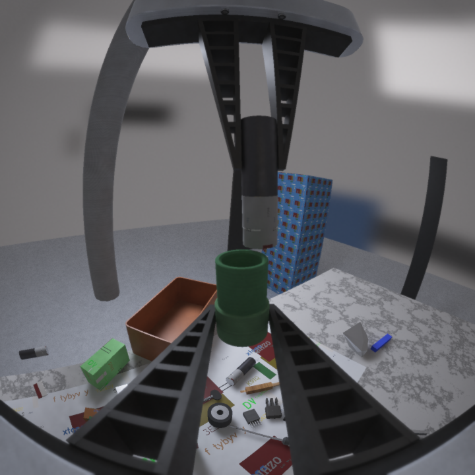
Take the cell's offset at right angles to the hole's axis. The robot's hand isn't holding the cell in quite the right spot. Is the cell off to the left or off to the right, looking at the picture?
It's off to the right.
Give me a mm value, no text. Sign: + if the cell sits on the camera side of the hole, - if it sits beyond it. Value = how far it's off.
-18.5
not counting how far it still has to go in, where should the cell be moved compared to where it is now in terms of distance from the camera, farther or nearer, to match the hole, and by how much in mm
nearer, 18.5 mm
